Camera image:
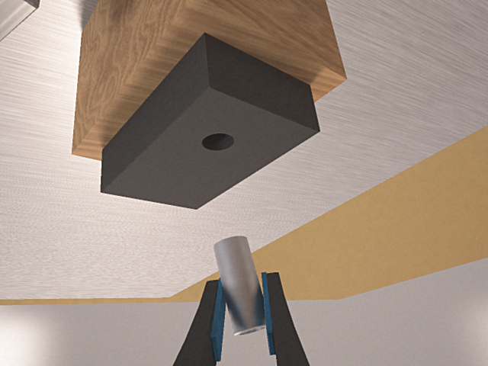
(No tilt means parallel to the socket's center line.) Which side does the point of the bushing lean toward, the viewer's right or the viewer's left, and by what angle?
The viewer's left, 9°

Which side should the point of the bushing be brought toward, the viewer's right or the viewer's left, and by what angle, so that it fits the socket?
The viewer's right, 9°

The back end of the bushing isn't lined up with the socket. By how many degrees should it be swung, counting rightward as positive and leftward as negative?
-9°

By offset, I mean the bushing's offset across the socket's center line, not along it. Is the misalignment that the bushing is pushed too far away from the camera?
No

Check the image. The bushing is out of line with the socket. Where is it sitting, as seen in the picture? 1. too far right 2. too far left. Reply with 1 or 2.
1

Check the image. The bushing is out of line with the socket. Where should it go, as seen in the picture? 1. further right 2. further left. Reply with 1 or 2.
2

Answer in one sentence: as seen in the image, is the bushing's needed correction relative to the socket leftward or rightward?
Its needed correction is leftward.
